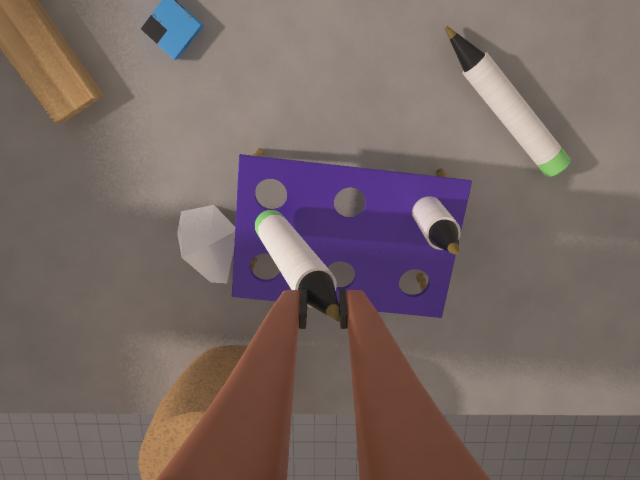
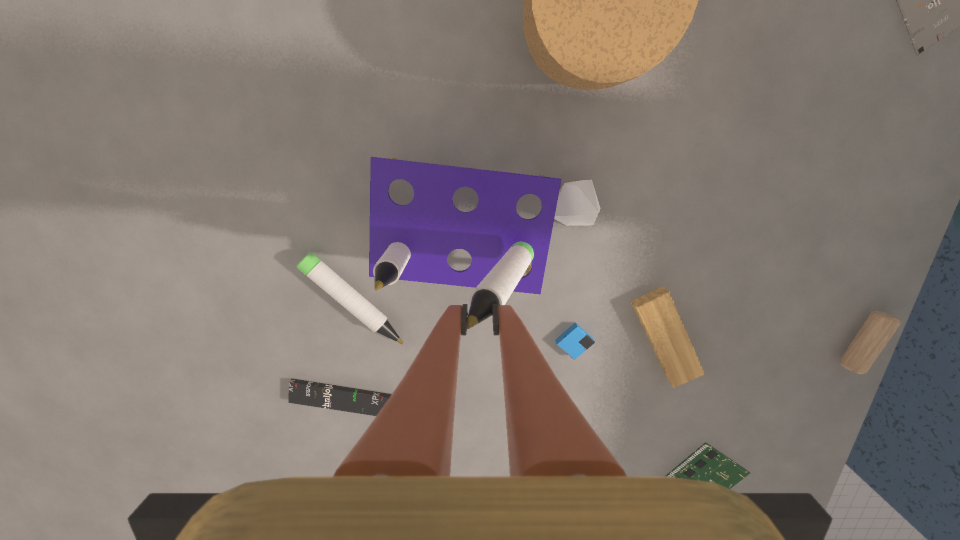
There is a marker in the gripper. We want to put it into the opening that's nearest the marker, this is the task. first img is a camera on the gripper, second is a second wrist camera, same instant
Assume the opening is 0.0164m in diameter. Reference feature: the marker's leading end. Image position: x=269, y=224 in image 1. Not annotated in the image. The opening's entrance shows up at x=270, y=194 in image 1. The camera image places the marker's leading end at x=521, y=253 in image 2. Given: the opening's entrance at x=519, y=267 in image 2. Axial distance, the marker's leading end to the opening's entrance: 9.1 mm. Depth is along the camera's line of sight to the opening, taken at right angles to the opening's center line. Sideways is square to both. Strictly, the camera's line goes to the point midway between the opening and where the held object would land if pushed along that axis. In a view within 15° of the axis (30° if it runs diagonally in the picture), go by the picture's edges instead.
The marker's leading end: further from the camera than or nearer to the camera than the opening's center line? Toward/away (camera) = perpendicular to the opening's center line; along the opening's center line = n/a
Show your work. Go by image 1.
Image 1: leading end at x=269, y=224, opening at x=270, y=194
Image 2: leading end at x=521, y=253, opening at x=519, y=267
Let g be the gap along the axis, d the offset away from image 1's camera, and s the offset to the right in image 1
s ≈ 4.5 mm
In image 1 it looks 13.7 mm out along the axis: 0.27 g + 0.96 d - 0.03 s = 13.7
In image 2 it looks -8.1 mm out along the axis: 0.35 g - 0.74 d - 0.57 s = -8.1
Solving: g = 9.2 mm, d = 11.8 mm
Answer: further
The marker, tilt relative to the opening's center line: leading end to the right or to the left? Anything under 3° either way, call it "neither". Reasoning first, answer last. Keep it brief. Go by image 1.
Leading end at x=269, y=224
50 mm back along its center line: x=296, y=260
If it were straight, that would be at x=257, y=262
The difference has a component of 36.1 px to the right
At about 2.5 px/mm, that's 36.1 / 2.5 = 14.4 mm
Its tail end leans asin(14.4 / 50) = 17° that way, so its leading end points to the left
Answer: left
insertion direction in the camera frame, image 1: [0.00, -0.35, 0.94]
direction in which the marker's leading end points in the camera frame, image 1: [-0.31, -0.33, 0.89]
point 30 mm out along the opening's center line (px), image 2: x=524, y=284
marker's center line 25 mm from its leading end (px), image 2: x=512, y=265
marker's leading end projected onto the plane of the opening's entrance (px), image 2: x=520, y=248
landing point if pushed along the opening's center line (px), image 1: x=271, y=218
